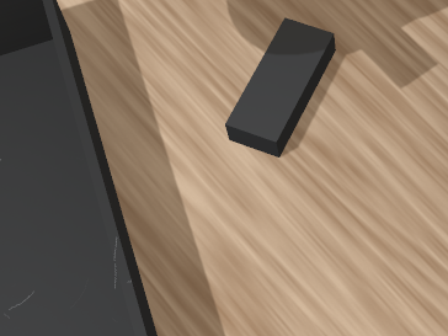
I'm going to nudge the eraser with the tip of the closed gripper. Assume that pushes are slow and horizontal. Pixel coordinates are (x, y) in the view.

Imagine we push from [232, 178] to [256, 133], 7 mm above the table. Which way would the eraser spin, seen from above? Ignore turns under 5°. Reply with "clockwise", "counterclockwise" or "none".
none
